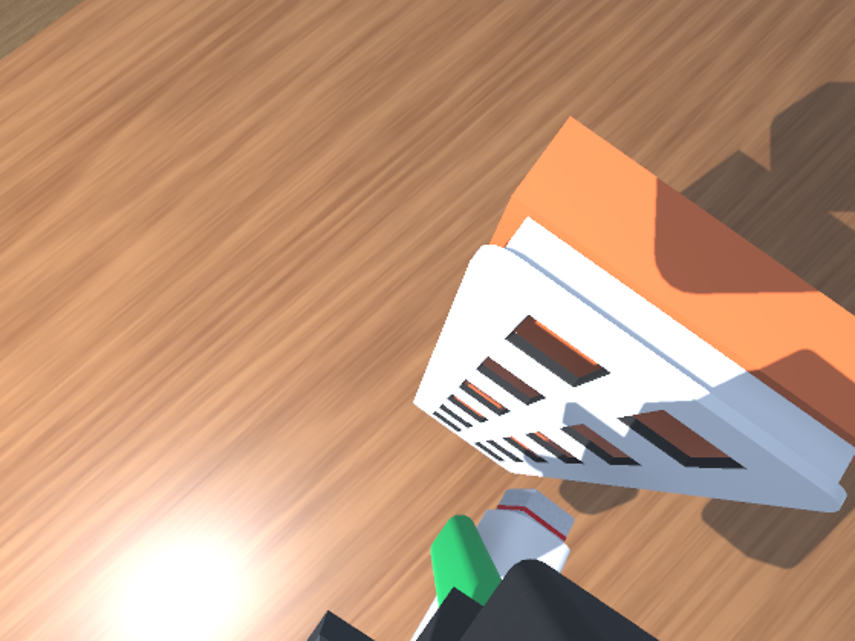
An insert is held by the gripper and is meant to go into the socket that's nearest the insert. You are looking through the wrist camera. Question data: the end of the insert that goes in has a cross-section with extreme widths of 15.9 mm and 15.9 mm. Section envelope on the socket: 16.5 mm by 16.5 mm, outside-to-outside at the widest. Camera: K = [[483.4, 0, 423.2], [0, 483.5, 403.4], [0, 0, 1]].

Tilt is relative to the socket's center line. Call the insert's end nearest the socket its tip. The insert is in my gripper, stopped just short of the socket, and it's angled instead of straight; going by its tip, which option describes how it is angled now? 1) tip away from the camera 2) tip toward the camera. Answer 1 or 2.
1

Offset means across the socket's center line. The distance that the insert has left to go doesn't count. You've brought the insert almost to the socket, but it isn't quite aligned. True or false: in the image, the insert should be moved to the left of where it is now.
True

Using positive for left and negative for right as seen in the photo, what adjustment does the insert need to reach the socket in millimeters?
+5.7 mm

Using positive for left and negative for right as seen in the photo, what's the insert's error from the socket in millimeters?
-5.7 mm

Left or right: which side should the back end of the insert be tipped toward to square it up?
Left
